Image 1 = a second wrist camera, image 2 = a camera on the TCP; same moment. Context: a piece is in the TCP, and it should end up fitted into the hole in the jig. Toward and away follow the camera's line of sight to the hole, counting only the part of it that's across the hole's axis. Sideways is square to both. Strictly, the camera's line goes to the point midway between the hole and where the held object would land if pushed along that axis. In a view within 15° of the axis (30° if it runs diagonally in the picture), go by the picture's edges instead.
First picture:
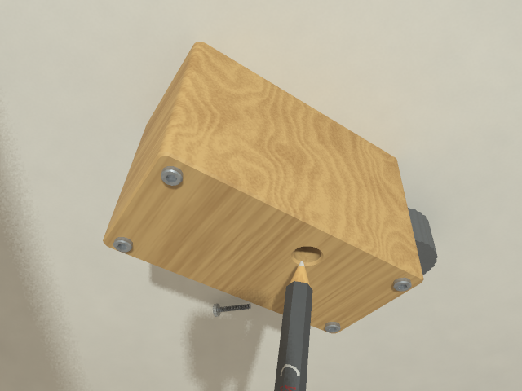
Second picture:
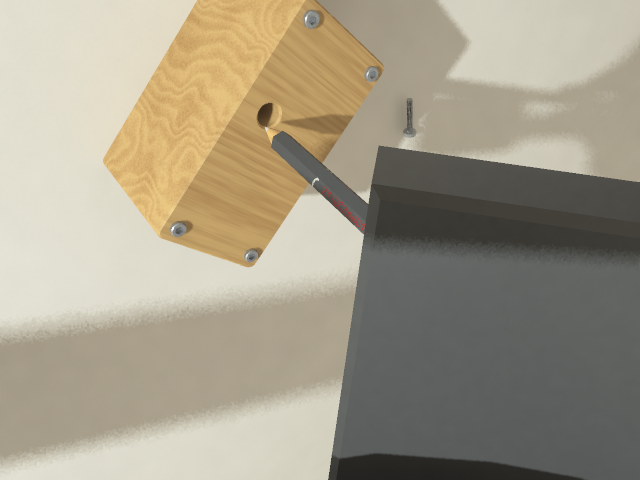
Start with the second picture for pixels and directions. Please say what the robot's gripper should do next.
Tilt the piece's tail end 3° toward the top of the picture and 3° nearer to the camera, pivoting on its leading end. Move the piece 4 mm toward the top of the picture and 2 mm further from the camera. Then push it straight in.
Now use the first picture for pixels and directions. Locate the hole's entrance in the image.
[307, 256]
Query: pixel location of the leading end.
[301, 261]
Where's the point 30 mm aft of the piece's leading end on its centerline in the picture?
[292, 364]
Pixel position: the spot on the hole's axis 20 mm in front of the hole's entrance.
[308, 317]
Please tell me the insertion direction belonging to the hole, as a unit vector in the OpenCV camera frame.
[0.05, -0.72, 0.70]
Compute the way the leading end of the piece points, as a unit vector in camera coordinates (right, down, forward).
[0.13, -0.71, 0.69]
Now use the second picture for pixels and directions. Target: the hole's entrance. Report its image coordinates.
[269, 115]
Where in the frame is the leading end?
[266, 127]
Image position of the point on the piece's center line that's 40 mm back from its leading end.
[339, 194]
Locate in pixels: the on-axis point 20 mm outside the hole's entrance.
[303, 140]
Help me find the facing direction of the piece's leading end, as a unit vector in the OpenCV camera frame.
[-0.56, -0.58, 0.59]
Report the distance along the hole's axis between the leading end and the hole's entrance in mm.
5 mm
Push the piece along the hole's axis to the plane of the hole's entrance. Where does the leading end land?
[258, 122]
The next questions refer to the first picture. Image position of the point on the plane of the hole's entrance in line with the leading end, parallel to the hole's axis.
[301, 247]
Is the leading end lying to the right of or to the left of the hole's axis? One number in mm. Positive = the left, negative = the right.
+2
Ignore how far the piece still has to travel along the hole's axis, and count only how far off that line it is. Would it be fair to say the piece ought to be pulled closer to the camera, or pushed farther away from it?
pushed
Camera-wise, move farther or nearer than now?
Farther
